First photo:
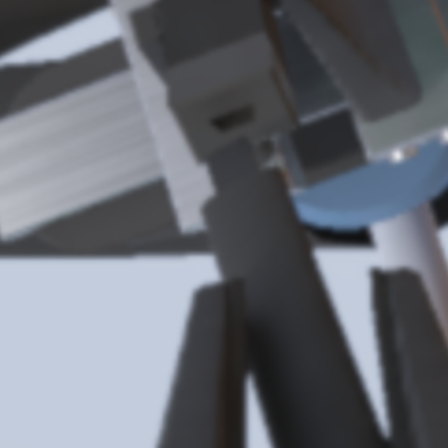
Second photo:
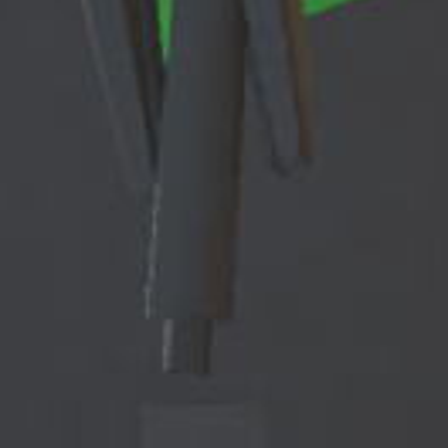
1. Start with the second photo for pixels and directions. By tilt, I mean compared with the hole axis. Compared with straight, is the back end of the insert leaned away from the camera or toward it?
Toward the camera
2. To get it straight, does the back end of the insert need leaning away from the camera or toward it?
Away from the camera
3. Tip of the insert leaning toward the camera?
No
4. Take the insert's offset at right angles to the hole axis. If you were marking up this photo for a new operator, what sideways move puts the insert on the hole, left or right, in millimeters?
Right, 1.2 mm
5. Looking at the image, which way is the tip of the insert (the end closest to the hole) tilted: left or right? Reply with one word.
left
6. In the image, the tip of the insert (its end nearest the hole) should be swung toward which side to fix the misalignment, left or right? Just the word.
right
